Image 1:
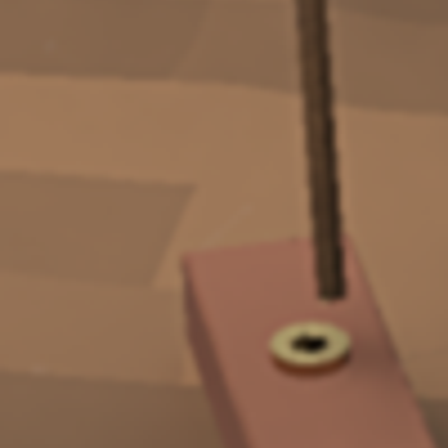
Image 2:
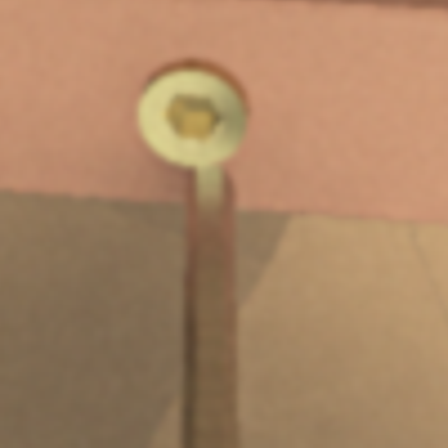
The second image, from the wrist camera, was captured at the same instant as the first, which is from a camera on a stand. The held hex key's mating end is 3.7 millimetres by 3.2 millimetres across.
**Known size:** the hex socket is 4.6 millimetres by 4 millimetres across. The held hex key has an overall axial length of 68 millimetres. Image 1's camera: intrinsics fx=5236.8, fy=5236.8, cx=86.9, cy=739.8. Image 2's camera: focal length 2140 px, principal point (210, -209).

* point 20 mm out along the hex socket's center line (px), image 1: (303, 181)
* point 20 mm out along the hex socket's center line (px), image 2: (150, 264)
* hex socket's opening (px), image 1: (310, 342)
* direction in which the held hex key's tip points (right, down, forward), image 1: [0.09, 0.89, 0.44]
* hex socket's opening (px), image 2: (192, 119)
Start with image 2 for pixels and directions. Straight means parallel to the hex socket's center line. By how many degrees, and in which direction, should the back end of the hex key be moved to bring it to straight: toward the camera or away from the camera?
2.3°, away from the camera
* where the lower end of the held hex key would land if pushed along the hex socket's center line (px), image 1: (332, 330)
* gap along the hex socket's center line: 4.2 mm
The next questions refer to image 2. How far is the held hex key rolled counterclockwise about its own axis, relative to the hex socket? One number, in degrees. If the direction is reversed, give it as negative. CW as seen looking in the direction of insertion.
0.0
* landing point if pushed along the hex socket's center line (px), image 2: (217, 153)
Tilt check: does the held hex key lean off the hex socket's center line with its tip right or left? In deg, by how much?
7.7 degrees left
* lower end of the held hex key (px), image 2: (210, 181)
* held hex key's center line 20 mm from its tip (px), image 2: (210, 337)
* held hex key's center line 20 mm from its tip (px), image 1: (319, 125)
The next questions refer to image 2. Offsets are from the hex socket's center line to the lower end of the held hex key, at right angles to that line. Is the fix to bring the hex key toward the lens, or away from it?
Toward the lens, 2.4 mm.
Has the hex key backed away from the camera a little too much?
Yes
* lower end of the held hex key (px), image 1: (331, 297)
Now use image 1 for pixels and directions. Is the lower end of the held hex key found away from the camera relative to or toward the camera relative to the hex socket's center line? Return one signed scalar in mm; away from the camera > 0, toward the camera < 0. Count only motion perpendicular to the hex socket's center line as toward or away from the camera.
2.5
